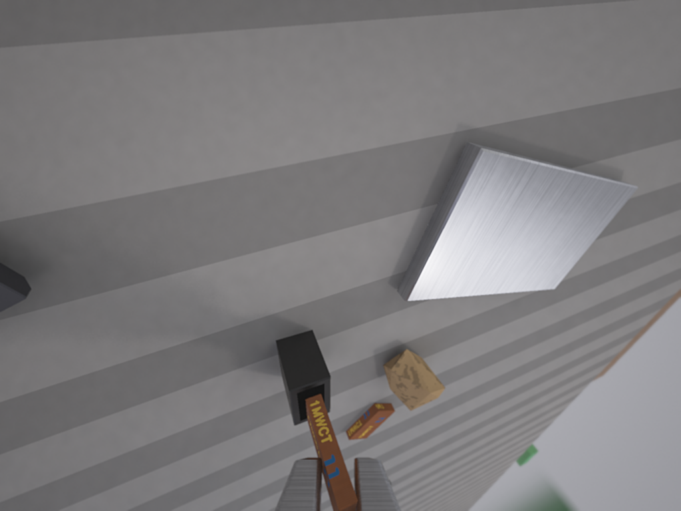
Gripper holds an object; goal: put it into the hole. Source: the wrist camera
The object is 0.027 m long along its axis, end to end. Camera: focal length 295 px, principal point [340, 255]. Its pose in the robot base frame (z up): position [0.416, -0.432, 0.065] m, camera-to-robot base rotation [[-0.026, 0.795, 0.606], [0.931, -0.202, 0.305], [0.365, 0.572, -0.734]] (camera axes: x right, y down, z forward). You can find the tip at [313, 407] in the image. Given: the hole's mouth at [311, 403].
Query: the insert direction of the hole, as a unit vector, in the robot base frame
[0.00, 0.00, -1.00]
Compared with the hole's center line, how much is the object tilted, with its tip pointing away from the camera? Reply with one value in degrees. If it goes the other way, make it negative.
0
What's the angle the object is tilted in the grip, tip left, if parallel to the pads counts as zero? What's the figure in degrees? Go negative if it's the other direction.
21
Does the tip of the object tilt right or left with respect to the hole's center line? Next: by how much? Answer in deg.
0°
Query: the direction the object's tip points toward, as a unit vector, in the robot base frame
[0.00, 0.00, -1.00]
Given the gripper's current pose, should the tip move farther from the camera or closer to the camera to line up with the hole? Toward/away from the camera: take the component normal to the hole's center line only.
Farther
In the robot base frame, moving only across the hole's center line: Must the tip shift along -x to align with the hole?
No
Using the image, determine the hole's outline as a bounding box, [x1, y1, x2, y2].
[296, 383, 324, 421]
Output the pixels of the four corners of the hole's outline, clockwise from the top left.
[296, 393], [324, 383], [324, 411], [300, 421]
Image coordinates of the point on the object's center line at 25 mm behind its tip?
[344, 503]
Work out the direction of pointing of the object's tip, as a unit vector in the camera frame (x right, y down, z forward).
[-0.37, -0.57, 0.73]
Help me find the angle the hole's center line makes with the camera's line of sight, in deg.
64°
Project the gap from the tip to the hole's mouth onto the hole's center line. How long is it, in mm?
2.4 mm
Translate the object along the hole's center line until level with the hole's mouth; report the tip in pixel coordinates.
[311, 400]
